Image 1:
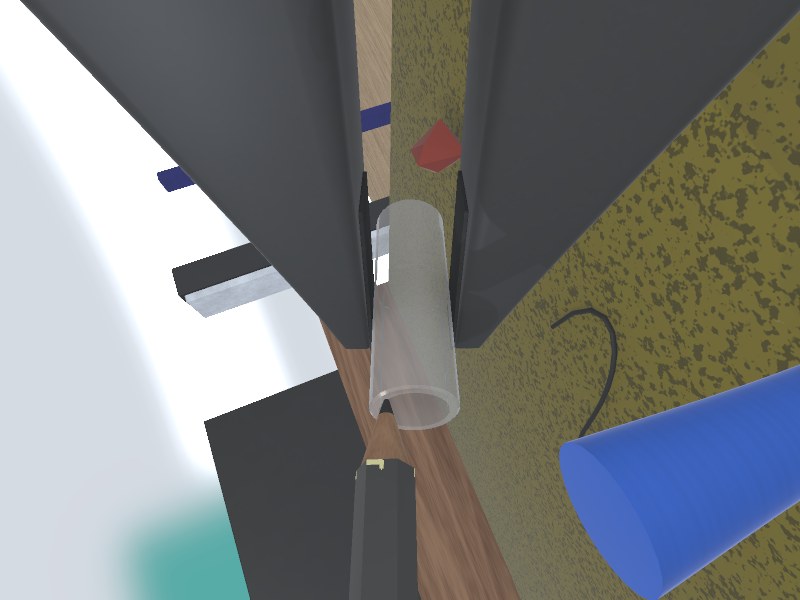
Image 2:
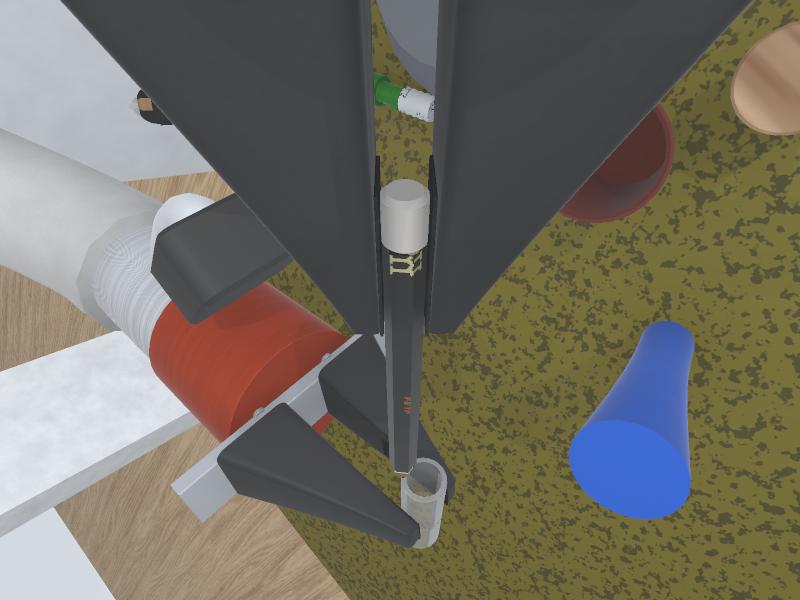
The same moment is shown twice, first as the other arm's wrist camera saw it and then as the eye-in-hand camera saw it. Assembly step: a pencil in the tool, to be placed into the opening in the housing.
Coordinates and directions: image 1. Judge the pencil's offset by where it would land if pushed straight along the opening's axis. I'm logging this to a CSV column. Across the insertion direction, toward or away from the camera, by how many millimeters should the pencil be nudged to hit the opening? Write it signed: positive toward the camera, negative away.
-5
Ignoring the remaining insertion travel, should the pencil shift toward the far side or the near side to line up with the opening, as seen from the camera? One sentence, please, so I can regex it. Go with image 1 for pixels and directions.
It should shift toward the far side.
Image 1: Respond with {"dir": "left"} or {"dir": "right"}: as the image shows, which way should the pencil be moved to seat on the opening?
{"dir": "right"}
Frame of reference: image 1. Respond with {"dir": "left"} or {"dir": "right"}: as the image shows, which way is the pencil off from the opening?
{"dir": "left"}
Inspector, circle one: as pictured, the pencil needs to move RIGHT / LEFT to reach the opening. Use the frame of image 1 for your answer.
Right
